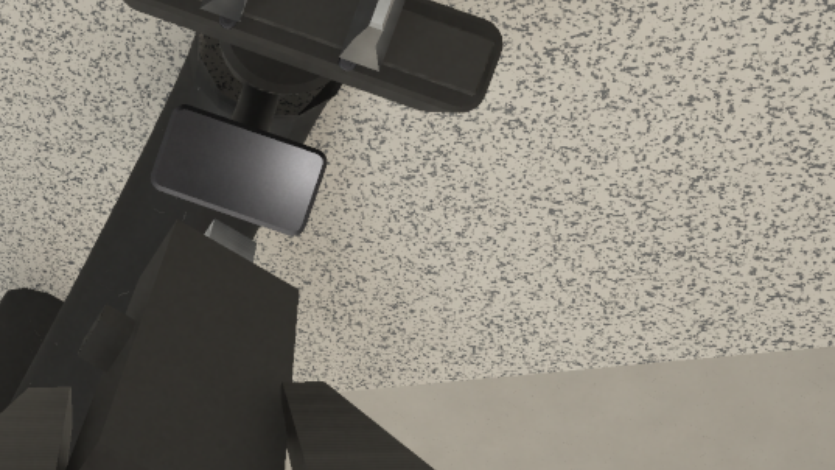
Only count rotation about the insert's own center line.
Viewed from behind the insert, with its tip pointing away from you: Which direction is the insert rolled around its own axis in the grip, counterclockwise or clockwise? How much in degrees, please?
29.5° clockwise
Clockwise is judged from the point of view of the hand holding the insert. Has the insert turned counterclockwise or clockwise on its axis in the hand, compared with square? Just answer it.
clockwise
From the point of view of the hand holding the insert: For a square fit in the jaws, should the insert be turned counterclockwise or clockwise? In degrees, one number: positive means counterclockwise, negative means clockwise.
29.5
